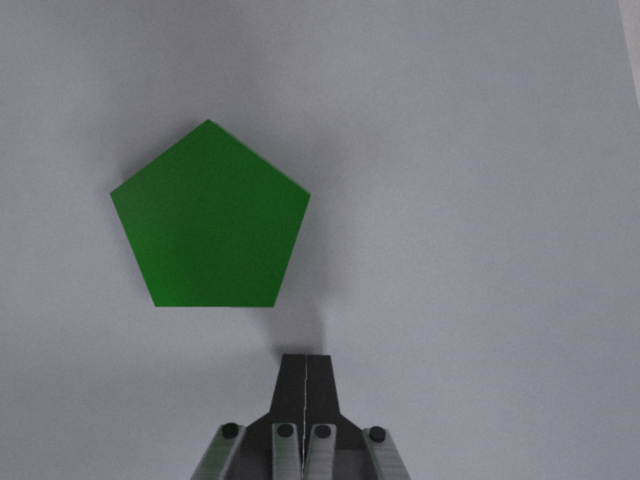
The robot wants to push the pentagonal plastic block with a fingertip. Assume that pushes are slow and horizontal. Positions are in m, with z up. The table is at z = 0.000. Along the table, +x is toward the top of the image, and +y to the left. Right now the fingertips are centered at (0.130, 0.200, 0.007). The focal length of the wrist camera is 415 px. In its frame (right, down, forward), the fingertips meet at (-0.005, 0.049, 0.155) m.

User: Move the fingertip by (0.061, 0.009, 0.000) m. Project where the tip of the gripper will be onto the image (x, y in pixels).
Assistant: (280, 208)

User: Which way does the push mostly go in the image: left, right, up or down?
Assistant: up

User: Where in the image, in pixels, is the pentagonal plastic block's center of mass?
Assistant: (216, 223)

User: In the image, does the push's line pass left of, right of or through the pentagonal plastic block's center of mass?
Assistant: Right of it

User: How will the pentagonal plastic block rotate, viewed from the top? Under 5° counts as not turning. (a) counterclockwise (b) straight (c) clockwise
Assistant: a
